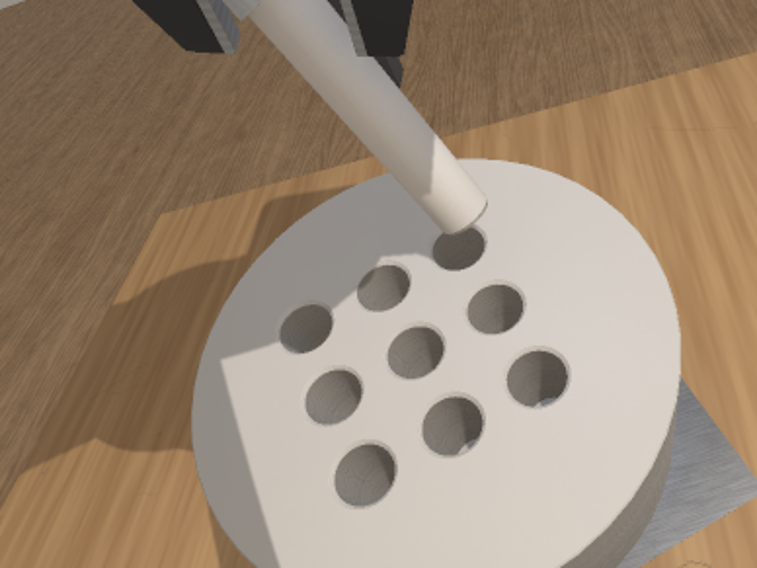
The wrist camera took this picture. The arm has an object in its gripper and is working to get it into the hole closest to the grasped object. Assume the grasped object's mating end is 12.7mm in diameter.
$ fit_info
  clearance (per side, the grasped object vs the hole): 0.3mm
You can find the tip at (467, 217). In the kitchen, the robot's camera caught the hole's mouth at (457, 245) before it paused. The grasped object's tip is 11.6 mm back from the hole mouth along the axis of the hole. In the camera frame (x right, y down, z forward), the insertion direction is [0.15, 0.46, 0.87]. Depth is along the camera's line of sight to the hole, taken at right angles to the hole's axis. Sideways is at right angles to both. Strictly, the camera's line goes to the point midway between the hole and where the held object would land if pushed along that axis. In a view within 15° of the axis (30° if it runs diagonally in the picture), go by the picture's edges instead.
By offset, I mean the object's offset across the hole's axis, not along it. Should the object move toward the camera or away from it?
away

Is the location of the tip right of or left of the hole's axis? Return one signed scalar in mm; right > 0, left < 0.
5

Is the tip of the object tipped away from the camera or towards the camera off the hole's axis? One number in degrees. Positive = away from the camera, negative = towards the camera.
-27

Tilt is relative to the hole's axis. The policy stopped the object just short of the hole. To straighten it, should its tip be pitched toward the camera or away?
Its tip should be pitched away from the camera.

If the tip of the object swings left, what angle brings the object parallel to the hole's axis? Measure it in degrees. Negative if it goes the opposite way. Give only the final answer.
18

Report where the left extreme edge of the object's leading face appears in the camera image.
(448, 232)

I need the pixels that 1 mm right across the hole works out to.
4.1

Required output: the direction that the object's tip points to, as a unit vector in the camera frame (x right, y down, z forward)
[0.56, 0.62, 0.55]

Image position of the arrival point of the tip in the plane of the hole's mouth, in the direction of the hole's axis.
(479, 247)

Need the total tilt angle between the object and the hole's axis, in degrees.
32
